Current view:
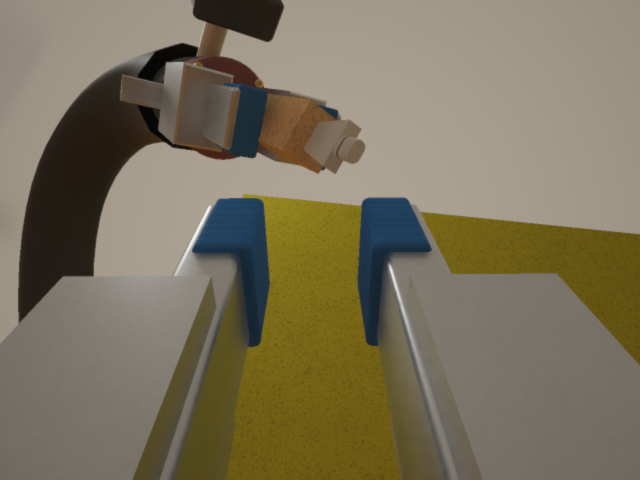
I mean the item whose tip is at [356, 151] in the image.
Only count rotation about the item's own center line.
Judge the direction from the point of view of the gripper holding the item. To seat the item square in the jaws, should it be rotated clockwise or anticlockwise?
clockwise
